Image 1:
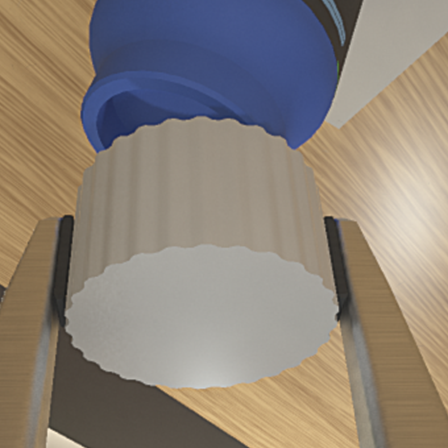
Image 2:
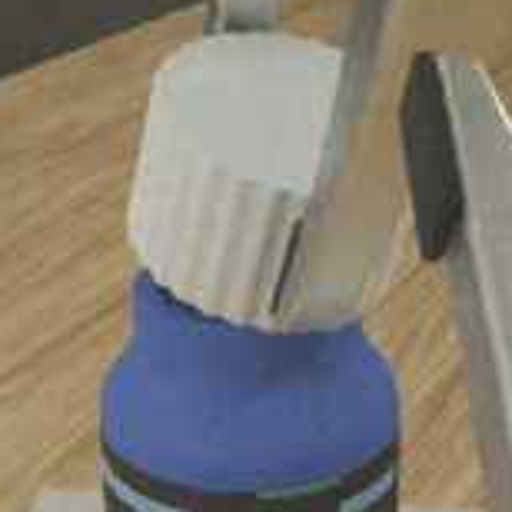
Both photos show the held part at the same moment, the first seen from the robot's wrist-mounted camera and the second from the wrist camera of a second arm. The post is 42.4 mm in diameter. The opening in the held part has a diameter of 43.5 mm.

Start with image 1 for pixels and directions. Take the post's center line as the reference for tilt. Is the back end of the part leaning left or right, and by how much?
Right, 17°

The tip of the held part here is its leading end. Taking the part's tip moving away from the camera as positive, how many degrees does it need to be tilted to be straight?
-12°

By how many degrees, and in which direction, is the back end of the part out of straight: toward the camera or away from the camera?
12°, toward the camera

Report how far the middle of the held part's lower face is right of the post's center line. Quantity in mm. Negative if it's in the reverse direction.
9
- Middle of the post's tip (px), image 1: [175, 150]
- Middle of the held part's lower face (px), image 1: [198, 206]
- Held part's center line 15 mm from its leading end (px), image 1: [200, 268]
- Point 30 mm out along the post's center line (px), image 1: [123, 272]
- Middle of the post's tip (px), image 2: [246, 279]
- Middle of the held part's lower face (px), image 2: [260, 238]
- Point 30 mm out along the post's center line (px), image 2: [244, 123]
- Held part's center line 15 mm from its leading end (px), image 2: [278, 170]
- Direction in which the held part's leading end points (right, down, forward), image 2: [-0.19, 0.82, 0.55]
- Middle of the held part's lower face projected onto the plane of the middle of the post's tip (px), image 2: [261, 299]
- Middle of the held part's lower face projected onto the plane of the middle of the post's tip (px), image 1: [216, 161]

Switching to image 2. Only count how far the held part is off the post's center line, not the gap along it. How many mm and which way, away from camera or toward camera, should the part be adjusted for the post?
9 mm away from the camera.

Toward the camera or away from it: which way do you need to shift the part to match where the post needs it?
Away
